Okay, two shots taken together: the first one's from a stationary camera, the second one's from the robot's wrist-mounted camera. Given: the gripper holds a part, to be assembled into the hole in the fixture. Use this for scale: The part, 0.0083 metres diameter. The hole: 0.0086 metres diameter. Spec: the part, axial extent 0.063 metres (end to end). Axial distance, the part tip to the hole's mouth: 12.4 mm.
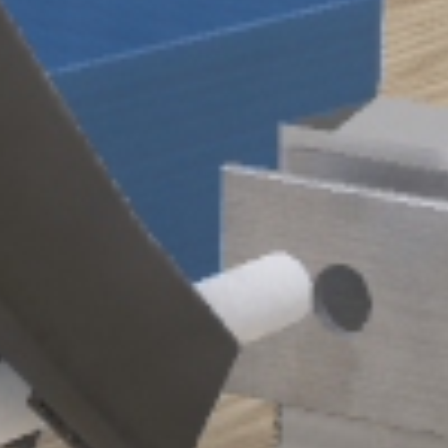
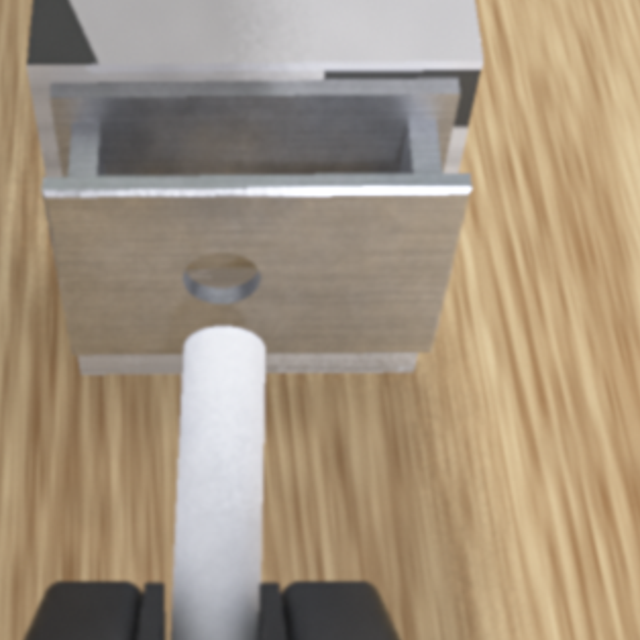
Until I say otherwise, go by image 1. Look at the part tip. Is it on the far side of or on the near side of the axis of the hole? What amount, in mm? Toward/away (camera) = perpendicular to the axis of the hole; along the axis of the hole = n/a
1.7 mm to the near side

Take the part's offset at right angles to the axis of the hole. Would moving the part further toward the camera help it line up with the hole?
No

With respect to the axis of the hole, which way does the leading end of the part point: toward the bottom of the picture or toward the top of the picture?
Up

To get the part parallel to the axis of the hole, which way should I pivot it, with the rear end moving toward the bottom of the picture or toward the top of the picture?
Up

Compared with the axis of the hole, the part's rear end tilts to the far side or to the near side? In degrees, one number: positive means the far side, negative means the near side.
3
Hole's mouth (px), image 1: (341, 300)
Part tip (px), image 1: (283, 288)
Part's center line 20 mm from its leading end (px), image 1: (175, 331)
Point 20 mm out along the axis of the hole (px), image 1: (242, 332)
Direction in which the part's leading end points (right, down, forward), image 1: [0.62, -0.35, 0.70]
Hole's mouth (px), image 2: (221, 279)
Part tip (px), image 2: (224, 349)
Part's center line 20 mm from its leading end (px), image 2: (218, 526)
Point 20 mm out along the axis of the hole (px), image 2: (222, 432)
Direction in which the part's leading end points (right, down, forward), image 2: [0.03, -0.92, 0.40]
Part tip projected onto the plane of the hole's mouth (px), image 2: (223, 255)
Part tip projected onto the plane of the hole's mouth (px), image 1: (343, 268)
